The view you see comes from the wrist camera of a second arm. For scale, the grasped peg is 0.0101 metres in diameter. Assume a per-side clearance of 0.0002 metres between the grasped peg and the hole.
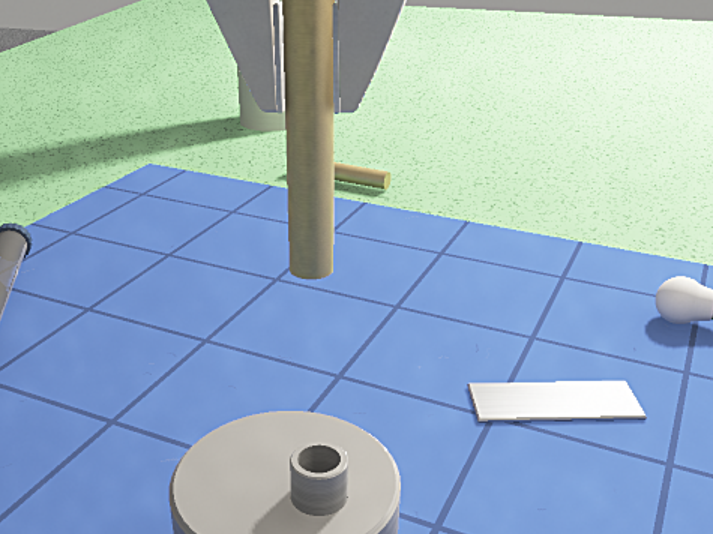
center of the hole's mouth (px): x=319, y=458
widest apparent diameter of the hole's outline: 43 px
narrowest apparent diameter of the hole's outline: 28 px
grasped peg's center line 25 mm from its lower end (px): x=310, y=165
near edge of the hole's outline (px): x=319, y=473
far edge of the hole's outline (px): x=318, y=445
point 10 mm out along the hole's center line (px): x=318, y=425
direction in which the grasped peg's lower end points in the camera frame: [-0.01, 0.86, 0.51]
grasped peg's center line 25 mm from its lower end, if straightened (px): x=310, y=165
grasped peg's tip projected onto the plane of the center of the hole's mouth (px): x=313, y=423

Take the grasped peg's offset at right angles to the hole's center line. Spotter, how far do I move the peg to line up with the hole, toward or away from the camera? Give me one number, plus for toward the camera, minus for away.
+13.8 mm

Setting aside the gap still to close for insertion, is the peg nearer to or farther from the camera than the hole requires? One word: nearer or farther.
farther
